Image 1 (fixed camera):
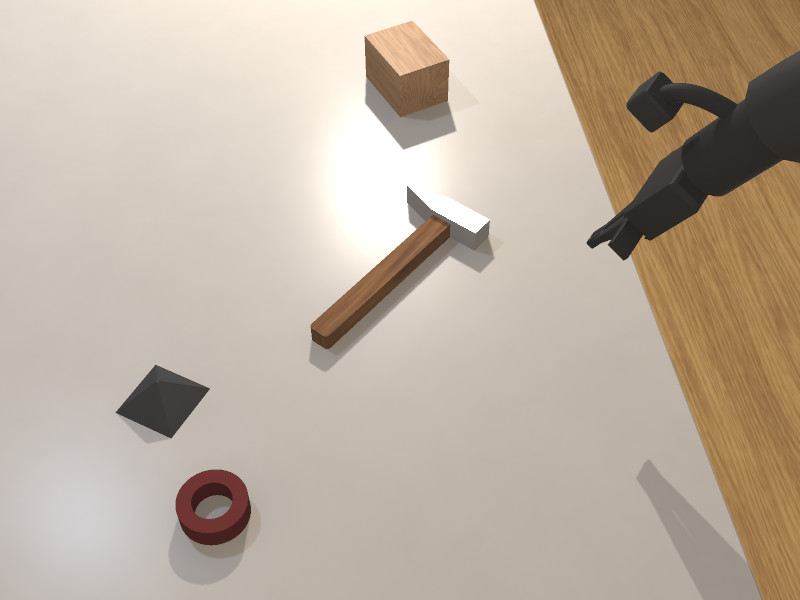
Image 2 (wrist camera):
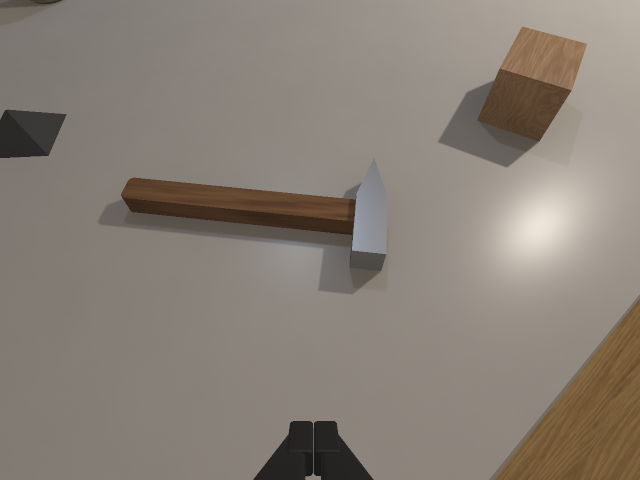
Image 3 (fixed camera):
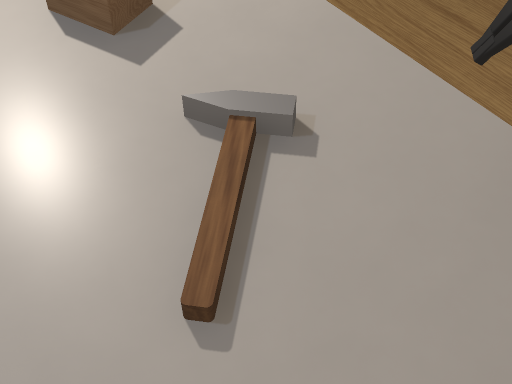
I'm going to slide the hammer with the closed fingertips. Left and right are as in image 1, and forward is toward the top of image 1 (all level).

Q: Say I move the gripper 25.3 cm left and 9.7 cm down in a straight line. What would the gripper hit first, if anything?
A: The hammer
